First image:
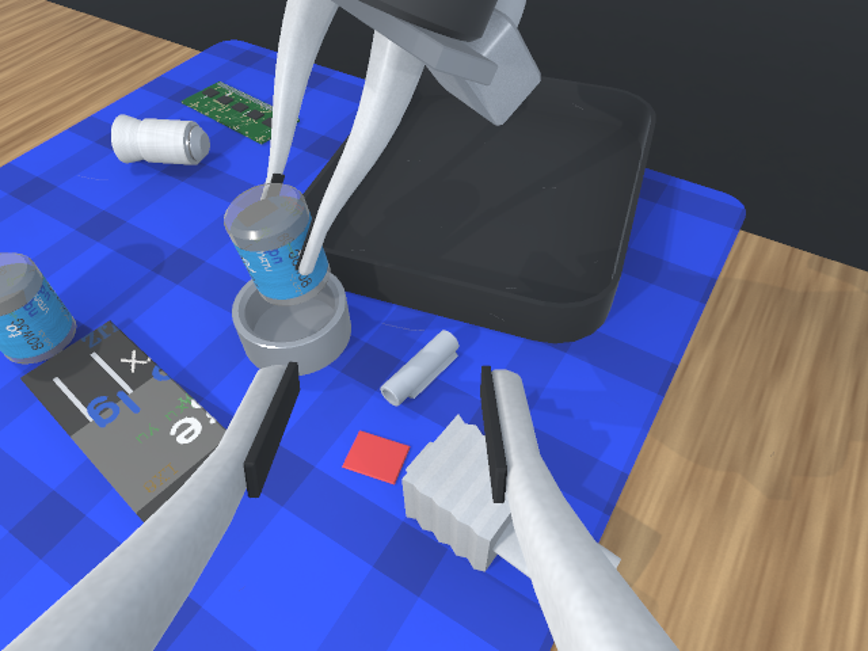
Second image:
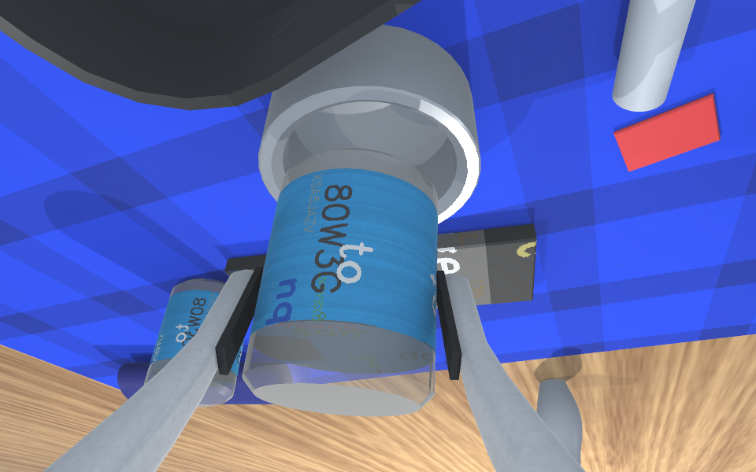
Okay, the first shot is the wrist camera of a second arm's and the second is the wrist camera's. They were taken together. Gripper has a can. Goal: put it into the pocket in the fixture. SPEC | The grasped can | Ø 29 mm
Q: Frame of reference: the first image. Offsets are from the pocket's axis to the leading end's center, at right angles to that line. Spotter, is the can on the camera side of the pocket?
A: No
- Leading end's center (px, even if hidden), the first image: x=295, y=281
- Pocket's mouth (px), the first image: x=289, y=302
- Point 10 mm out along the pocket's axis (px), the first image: x=284, y=285
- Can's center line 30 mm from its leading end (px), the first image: x=270, y=224
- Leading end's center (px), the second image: x=360, y=190
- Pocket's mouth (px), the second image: x=369, y=177
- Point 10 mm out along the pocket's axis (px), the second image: x=367, y=216
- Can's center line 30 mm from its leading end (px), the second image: x=343, y=347
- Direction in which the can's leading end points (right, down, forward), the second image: [0.07, -0.87, 0.48]
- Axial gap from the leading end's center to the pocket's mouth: 8.1 mm
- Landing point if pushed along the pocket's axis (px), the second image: x=362, y=159
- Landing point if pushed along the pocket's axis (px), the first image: x=299, y=295
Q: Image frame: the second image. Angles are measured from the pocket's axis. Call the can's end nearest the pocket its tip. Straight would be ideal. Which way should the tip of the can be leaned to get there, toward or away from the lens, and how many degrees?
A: Away from the lens, 6°
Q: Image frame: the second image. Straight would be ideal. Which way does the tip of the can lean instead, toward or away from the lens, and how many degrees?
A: Toward the lens, 6°
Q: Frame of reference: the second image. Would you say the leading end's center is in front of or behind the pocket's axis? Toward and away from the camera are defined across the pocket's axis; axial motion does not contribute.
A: In front
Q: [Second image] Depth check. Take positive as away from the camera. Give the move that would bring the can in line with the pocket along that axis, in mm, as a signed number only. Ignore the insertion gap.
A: +5.3
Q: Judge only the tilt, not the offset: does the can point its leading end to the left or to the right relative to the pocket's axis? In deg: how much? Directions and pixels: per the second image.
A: Right, 3°
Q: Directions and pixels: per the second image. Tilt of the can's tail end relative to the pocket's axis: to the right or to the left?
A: Left
